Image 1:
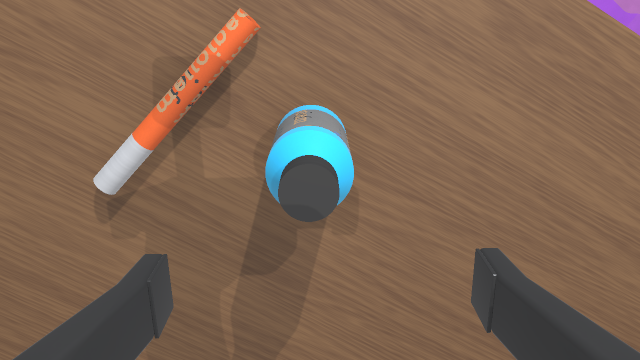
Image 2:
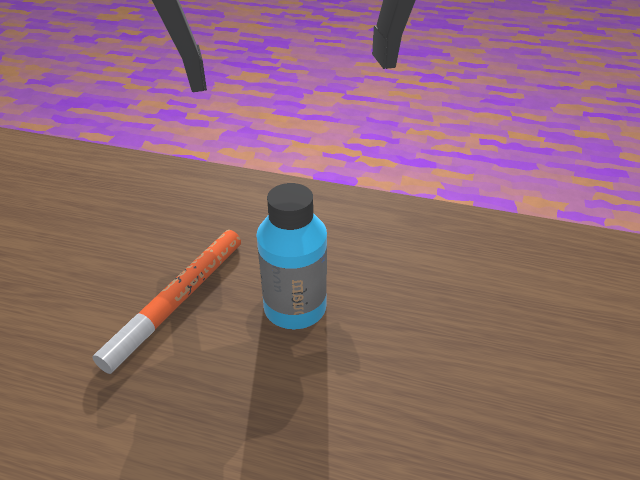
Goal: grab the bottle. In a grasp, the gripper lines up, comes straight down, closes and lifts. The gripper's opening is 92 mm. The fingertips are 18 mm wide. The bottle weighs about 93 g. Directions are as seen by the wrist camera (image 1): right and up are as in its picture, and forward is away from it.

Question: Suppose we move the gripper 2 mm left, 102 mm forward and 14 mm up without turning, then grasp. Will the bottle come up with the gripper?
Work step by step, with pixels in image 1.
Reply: Open fingertips: [226, 213] and [409, 210]
Their height above the table: 77 mm
Way in: clear.
The fingers overlap it by 21 mm from their tips.
They meet a corner or a slope.
That's too steep for friction to hold.
Answer: No.
